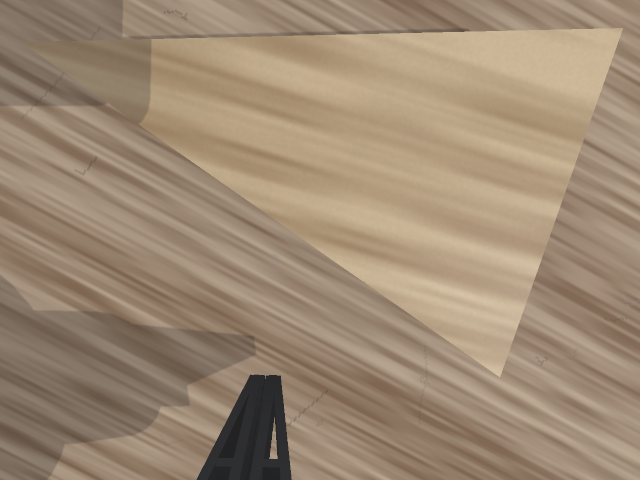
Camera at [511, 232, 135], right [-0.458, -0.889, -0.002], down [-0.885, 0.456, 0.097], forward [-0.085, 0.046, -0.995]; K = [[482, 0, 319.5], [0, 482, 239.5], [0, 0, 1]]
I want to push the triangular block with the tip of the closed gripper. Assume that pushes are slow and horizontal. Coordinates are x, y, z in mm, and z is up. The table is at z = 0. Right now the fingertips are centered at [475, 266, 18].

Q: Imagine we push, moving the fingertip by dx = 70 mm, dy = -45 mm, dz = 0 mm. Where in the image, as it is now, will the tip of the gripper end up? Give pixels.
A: [294, 45]

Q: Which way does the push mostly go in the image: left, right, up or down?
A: up

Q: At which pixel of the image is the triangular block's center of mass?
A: [372, 161]

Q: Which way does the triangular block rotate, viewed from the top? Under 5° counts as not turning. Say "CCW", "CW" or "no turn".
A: CW
